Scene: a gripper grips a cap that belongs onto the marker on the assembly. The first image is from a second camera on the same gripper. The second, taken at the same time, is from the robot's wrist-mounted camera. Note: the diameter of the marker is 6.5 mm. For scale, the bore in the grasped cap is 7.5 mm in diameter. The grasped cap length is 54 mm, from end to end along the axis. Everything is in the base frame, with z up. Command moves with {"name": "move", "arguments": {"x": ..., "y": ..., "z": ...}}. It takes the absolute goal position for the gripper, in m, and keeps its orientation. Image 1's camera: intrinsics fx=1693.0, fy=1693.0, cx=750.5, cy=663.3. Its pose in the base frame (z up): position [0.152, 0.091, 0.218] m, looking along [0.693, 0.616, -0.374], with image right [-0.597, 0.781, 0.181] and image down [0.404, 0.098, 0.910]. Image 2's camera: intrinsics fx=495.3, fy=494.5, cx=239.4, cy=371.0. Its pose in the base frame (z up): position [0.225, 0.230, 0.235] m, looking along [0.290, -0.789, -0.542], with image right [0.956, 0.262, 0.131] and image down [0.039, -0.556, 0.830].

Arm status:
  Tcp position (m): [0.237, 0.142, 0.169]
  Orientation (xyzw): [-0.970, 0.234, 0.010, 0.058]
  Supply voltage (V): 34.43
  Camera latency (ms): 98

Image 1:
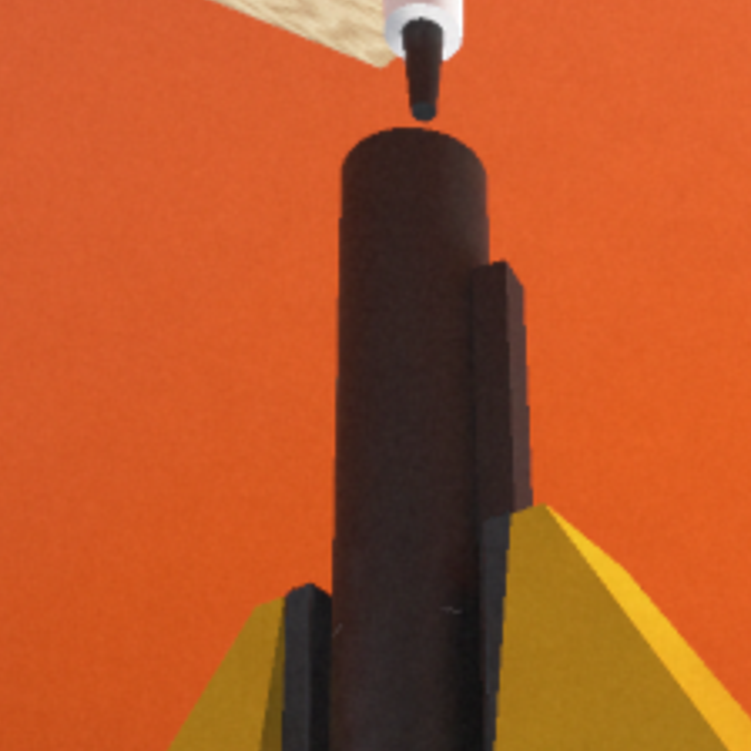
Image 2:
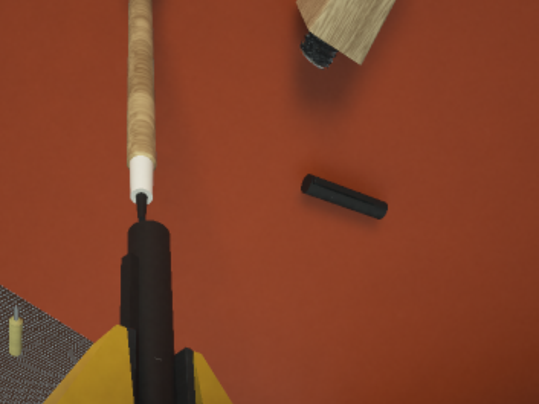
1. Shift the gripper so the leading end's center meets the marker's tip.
{"name": "move", "arguments": {"x": 0.235, "y": 0.142, "z": 0.164}}
